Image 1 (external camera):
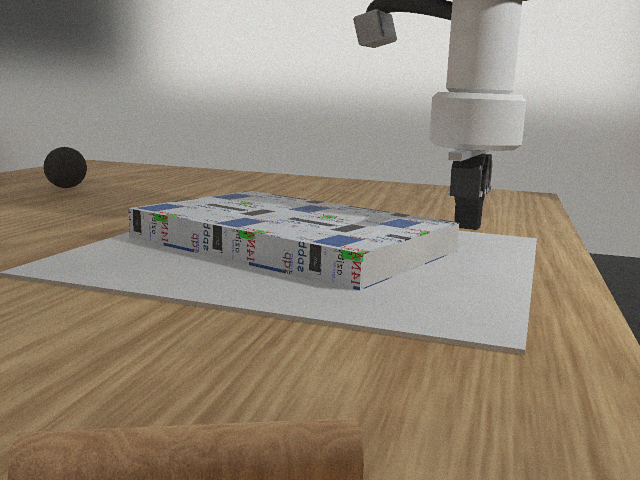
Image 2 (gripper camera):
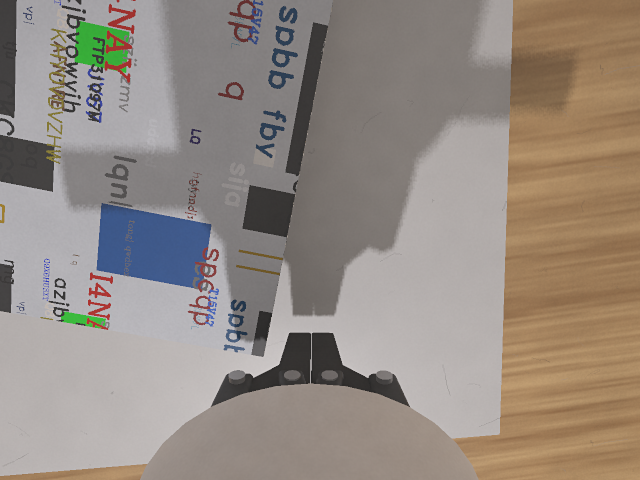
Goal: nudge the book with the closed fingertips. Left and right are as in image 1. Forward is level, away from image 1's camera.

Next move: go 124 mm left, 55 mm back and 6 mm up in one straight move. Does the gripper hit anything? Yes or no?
Yes
